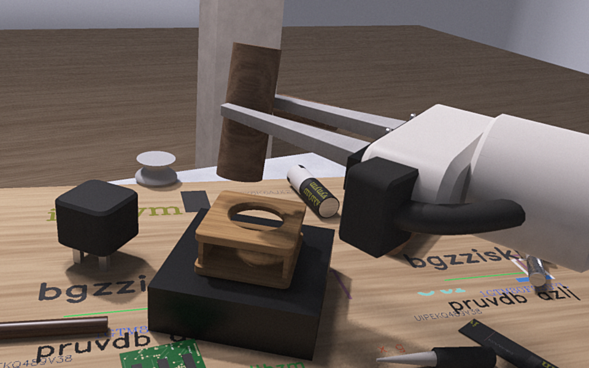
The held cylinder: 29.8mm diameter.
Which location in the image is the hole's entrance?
(257, 215)
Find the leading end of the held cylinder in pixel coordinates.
(239, 176)
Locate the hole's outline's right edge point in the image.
(284, 217)
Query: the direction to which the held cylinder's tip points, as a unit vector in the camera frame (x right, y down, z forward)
[-0.16, 0.96, 0.23]
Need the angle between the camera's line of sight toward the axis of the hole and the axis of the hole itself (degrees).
62
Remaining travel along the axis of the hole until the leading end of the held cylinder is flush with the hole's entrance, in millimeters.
21 mm
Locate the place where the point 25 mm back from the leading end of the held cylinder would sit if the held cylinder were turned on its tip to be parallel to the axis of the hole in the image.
(241, 139)
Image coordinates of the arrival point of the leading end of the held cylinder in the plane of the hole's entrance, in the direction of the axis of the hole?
(237, 205)
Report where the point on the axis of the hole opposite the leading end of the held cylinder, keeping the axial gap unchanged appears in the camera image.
(260, 185)
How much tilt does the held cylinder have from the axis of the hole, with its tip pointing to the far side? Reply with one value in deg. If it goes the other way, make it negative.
-11
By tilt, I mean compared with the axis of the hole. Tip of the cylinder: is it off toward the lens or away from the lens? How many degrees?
Toward the lens, 11°
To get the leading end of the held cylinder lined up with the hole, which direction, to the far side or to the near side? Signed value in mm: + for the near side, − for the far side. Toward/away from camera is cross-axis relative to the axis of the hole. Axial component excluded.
12
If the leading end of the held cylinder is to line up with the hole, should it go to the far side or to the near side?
near side
